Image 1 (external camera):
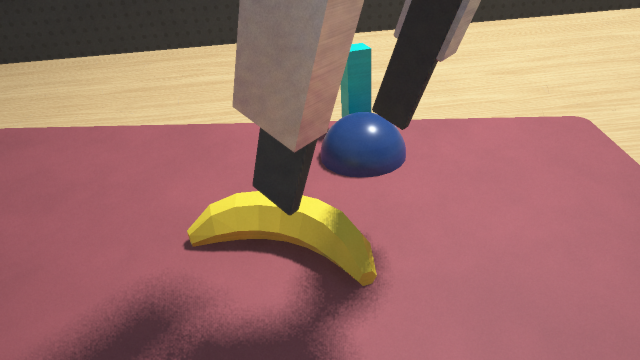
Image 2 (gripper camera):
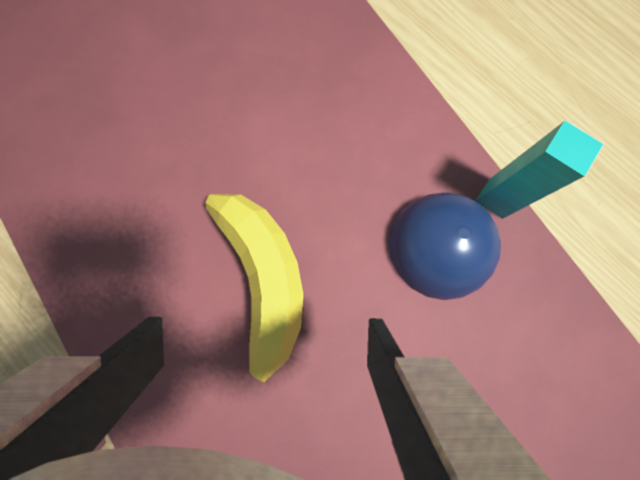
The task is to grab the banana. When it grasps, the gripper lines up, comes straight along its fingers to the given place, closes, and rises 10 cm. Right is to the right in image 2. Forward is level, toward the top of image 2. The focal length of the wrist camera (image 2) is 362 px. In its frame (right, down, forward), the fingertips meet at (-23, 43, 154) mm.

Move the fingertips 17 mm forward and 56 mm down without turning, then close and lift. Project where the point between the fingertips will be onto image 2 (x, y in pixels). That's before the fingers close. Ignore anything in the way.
(278, 305)

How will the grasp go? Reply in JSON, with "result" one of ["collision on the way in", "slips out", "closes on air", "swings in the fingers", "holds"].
{"result": "holds"}

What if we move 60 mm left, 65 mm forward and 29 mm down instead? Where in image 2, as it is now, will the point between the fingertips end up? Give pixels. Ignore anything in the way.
(164, 213)

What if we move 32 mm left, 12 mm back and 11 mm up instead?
(179, 374)

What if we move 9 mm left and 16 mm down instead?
(250, 339)

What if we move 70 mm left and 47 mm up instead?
(7, 350)
